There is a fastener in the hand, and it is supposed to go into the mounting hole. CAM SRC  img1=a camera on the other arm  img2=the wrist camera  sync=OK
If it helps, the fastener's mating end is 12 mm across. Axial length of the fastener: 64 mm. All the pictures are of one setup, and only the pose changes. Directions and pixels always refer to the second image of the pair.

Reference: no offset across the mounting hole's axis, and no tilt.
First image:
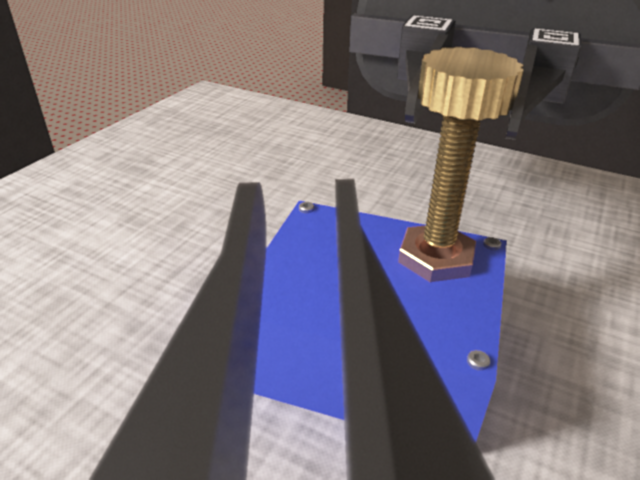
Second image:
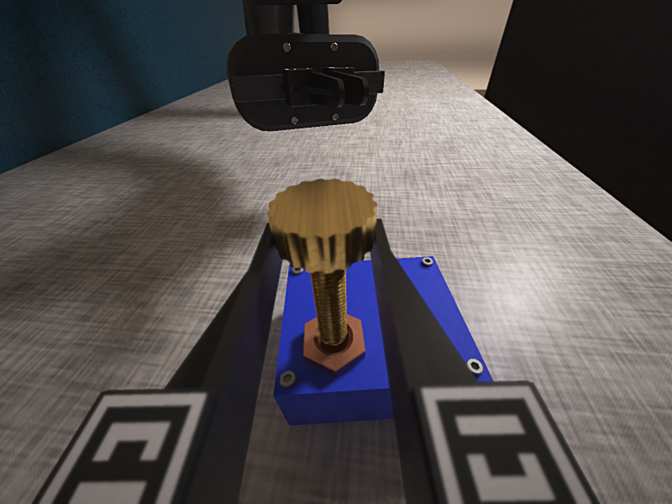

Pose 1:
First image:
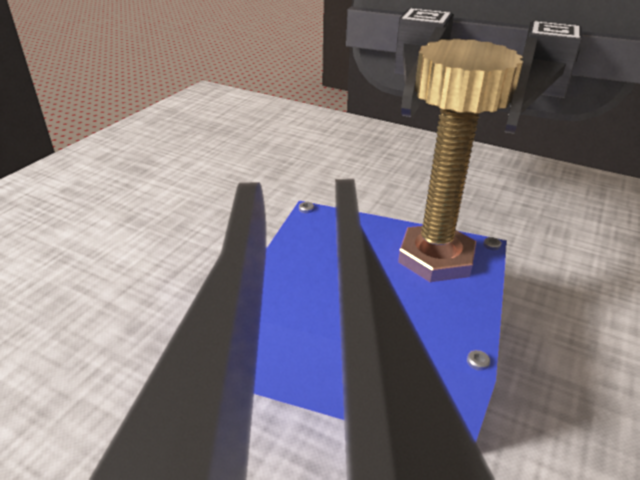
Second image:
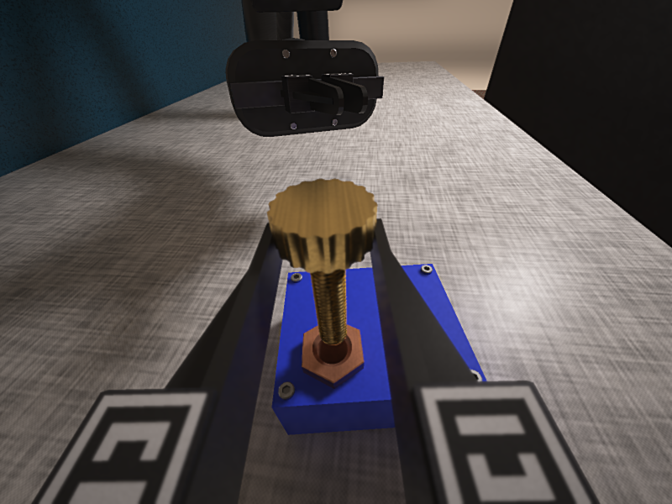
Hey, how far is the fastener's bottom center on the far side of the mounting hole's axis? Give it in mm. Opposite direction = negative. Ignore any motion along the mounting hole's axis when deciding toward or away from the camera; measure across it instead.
3.0
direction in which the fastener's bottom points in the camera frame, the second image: [0.04, 0.75, 0.66]
